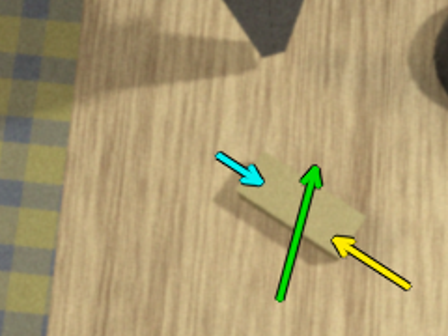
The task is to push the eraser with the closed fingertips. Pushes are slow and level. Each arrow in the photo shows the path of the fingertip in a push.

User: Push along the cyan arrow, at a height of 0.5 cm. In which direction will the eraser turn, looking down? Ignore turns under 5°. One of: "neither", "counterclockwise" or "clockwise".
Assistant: neither
